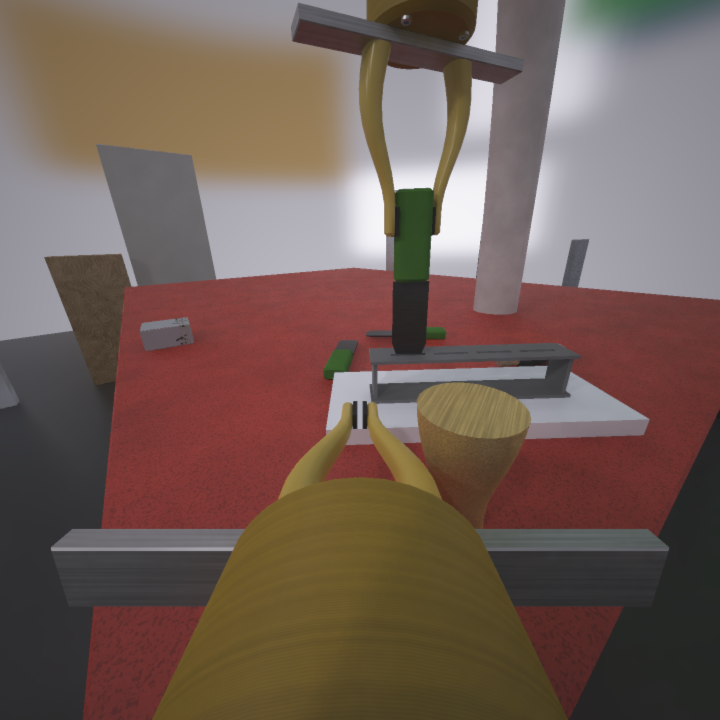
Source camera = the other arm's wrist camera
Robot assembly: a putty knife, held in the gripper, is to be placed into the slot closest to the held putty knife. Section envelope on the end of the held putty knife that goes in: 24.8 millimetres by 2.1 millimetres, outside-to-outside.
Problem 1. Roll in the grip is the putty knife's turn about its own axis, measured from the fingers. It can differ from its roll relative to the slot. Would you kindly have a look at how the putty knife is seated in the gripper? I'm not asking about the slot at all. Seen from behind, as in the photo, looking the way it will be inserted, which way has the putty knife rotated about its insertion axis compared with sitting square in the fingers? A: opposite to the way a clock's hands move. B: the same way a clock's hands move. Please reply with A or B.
B
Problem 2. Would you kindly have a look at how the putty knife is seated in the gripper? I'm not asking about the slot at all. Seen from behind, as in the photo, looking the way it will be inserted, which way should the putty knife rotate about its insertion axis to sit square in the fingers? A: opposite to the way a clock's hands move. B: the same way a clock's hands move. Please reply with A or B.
A
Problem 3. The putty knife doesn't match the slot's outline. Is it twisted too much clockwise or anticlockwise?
clockwise
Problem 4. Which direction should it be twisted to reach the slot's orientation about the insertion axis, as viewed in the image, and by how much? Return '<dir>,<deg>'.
counterclockwise,6
